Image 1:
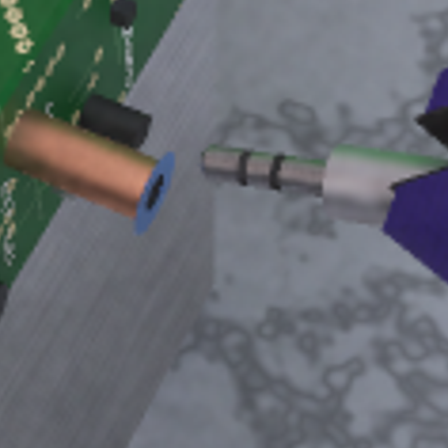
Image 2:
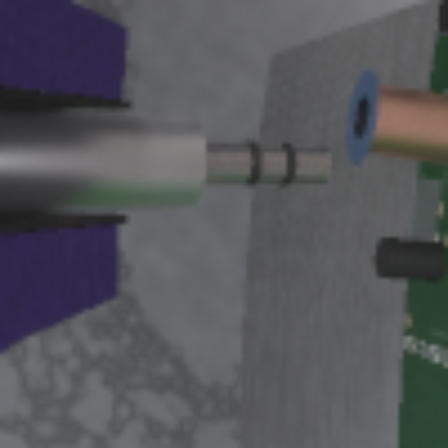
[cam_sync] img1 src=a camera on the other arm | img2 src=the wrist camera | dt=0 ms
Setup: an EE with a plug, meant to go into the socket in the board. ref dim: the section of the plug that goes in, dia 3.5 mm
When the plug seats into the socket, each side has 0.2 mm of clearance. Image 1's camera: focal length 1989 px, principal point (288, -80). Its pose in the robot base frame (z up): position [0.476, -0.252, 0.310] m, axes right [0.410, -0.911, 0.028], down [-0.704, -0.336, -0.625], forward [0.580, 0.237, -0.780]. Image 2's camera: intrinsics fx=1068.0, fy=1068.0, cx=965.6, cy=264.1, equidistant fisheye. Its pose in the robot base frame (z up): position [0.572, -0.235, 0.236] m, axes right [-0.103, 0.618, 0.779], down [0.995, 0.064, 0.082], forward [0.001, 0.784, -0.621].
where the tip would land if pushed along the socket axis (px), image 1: (175, 148)
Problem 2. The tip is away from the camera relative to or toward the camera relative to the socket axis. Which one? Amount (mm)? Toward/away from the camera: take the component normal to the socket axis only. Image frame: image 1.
away, 1.0 mm
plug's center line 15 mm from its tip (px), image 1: (346, 182)
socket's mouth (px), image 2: (362, 117)
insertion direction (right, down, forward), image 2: [0.62, 0.06, 0.78]
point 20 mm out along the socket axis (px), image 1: (341, 269)
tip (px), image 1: (205, 161)
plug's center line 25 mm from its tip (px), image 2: (64, 161)
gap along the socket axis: 3.3 mm
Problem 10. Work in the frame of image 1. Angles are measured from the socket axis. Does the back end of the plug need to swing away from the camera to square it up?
Yes
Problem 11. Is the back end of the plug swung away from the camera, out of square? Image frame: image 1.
No
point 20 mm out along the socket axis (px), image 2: (150, 87)
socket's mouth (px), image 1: (154, 192)
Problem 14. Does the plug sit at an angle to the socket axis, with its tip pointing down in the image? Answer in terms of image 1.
yes
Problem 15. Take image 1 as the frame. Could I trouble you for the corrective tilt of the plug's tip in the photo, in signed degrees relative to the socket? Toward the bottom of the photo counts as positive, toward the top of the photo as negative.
-12°
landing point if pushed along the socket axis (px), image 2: (360, 169)
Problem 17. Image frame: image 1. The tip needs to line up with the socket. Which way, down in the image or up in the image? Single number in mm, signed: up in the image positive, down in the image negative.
-4.7
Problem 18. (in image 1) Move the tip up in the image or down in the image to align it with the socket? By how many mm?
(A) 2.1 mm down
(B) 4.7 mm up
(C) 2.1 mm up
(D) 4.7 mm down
D
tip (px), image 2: (326, 165)
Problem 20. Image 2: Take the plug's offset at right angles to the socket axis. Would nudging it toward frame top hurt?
No
